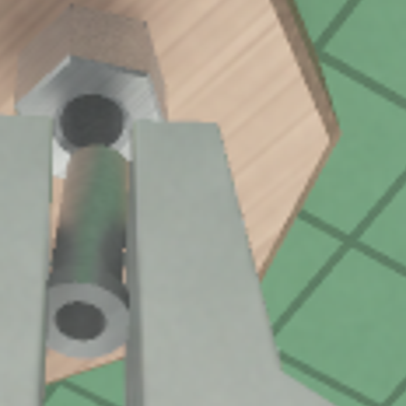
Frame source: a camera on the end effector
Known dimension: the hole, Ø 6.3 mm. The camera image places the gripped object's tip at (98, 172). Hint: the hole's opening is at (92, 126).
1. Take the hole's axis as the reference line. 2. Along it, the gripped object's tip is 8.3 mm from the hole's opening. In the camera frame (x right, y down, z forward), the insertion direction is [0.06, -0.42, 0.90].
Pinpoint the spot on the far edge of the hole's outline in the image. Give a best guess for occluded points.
(92, 154)
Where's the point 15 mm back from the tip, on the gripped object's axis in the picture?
(85, 283)
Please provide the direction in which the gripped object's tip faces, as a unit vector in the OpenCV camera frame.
[0.13, -0.52, 0.85]
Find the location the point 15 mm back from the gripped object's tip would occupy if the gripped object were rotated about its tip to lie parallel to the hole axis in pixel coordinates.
(99, 268)
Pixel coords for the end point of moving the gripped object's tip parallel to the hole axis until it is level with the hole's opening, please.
(98, 126)
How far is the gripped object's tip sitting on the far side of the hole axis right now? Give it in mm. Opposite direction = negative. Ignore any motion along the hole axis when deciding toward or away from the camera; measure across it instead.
0
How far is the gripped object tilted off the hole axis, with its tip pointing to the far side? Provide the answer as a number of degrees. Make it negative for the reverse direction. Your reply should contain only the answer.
-6
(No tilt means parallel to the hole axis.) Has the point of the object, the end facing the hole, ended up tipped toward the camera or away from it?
Toward the camera
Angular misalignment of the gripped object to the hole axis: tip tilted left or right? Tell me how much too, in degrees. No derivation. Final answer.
right, 4°
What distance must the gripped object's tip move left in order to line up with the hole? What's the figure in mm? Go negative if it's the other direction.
+1
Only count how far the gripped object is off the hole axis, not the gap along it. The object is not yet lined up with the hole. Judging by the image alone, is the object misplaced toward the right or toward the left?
Toward the right
